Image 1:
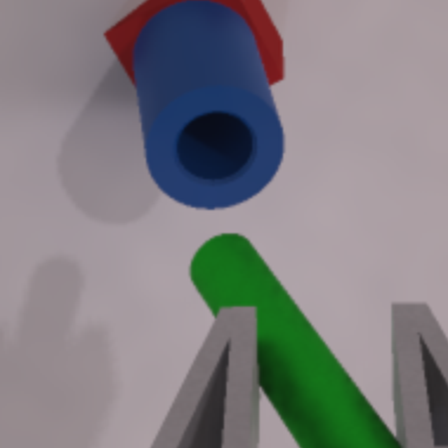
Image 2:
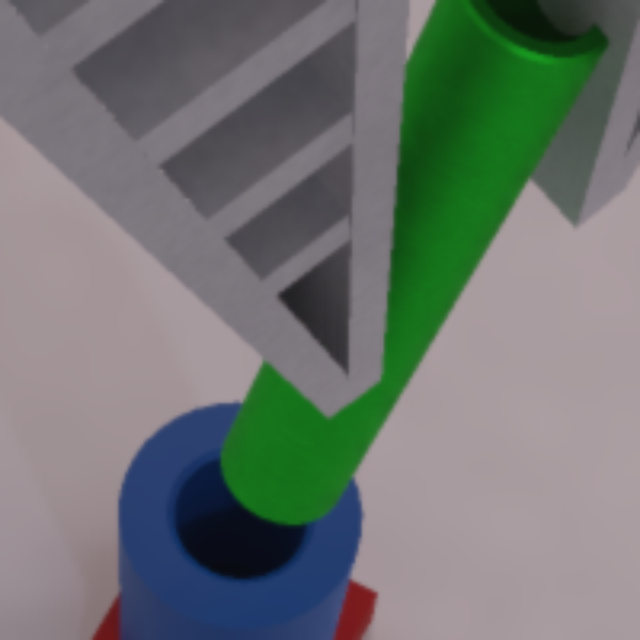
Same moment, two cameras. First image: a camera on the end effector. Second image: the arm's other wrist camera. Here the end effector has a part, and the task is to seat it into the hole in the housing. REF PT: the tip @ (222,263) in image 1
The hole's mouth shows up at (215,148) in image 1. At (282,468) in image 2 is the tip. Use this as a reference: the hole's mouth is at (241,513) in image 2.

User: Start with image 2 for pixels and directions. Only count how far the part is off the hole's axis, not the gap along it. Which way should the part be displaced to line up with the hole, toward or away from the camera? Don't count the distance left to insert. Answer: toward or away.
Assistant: away
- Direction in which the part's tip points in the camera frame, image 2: [-0.33, 0.42, 0.84]
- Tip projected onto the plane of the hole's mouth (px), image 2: (265,573)
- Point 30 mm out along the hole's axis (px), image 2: (263,342)
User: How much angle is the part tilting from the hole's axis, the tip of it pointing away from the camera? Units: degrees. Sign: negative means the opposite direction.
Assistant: -10
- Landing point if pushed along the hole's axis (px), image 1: (205,181)
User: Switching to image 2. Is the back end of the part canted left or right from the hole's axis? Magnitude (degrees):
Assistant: Right, 11 degrees
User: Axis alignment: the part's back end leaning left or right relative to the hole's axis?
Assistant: Right
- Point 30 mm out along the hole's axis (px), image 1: (242,268)
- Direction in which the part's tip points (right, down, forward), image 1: [-0.40, -0.33, 0.86]
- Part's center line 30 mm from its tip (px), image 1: (320,404)
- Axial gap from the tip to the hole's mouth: 20.7 mm
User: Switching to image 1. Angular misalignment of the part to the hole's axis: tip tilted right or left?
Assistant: Left
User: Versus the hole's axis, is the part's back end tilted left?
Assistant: No
